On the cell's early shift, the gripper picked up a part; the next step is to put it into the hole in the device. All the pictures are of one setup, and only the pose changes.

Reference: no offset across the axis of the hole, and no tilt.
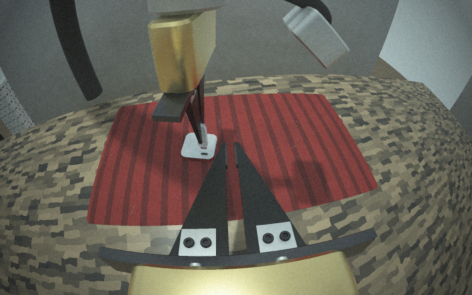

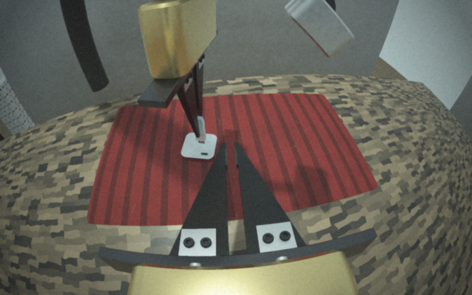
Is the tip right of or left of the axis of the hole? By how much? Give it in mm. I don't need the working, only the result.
left, 1.5 mm
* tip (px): [201, 142]
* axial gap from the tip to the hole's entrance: 22.6 mm

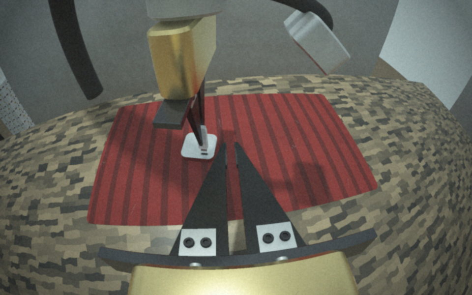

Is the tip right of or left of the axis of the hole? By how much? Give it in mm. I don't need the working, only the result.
0.0 mm
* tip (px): [204, 150]
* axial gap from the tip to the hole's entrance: 8.7 mm

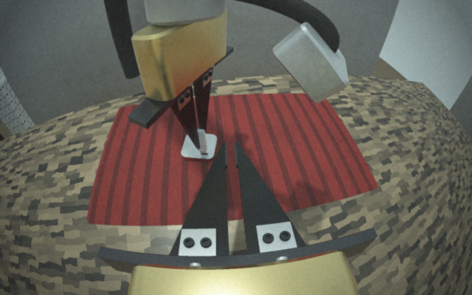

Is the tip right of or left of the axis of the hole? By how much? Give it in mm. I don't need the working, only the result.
left, 1.4 mm
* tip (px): [203, 152]
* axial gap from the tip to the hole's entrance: 5.1 mm
